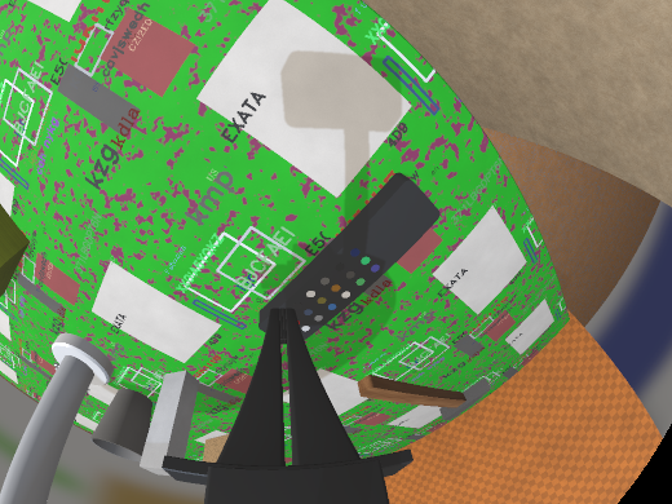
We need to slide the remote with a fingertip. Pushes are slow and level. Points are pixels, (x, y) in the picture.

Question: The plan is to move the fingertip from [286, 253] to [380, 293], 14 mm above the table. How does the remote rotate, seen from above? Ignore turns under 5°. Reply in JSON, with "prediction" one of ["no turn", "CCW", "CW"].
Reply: {"prediction": "CCW"}
